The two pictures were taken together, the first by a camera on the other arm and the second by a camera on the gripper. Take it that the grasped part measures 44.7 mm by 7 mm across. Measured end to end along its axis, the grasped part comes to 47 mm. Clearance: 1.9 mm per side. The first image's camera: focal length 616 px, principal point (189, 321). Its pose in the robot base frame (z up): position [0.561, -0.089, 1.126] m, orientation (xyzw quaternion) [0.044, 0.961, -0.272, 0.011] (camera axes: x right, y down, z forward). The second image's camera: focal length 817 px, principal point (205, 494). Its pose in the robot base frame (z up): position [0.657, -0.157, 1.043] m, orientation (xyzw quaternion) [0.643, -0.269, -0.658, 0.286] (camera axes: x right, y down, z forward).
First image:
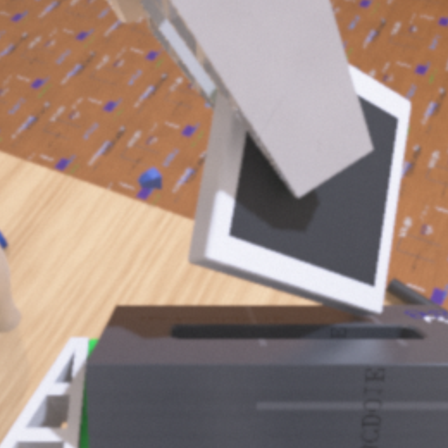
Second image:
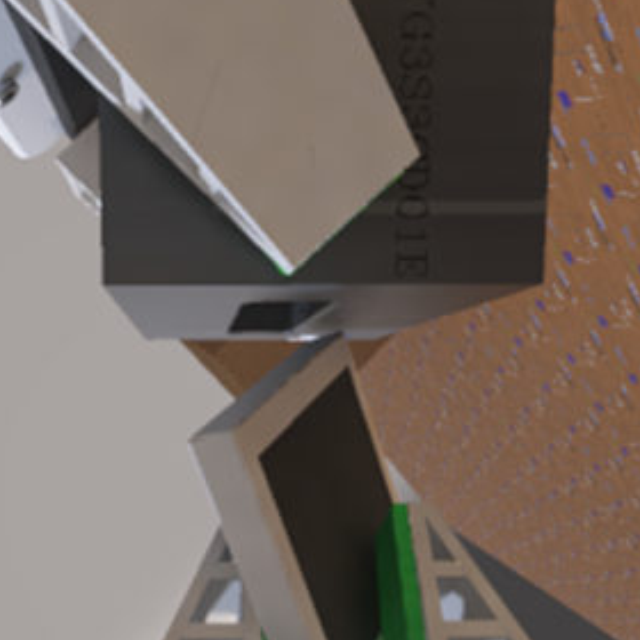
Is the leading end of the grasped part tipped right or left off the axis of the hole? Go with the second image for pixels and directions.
left
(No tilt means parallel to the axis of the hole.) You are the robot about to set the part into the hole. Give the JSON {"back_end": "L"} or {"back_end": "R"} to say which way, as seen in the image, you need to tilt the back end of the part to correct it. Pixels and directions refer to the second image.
{"back_end": "L"}
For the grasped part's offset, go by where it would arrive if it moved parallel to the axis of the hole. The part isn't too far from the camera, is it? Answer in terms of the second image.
No, it isn't.
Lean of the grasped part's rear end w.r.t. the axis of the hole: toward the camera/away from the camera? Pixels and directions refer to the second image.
away
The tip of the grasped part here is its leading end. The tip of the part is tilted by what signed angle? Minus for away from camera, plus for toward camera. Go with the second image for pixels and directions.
+13°
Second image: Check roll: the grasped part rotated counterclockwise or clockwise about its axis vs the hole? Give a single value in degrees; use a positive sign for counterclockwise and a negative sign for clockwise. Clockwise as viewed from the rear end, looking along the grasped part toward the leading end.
31
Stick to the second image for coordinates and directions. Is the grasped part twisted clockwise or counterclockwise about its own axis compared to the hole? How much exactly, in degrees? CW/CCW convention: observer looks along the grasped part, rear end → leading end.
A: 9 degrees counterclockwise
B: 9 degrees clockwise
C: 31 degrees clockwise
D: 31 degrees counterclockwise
D
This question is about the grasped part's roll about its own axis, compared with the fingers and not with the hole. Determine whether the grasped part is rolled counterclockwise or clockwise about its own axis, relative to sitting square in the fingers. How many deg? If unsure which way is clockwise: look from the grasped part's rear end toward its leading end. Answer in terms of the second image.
29 degrees counterclockwise
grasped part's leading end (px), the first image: (291, 290)
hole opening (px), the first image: (295, 331)
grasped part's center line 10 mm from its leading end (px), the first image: (298, 240)
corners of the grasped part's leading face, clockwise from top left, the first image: (187, 262), (207, 259), (379, 315), (357, 315)
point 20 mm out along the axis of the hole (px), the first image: (300, 227)
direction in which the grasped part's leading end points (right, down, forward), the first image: [-0.17, 0.98, -0.12]
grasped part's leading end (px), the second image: (275, 377)
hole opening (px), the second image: (273, 321)
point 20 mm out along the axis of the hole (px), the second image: (272, 461)
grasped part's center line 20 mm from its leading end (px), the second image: (319, 502)
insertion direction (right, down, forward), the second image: [-0.01, -0.99, -0.12]
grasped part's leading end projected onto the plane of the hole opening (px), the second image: (275, 320)
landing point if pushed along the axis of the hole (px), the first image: (289, 330)
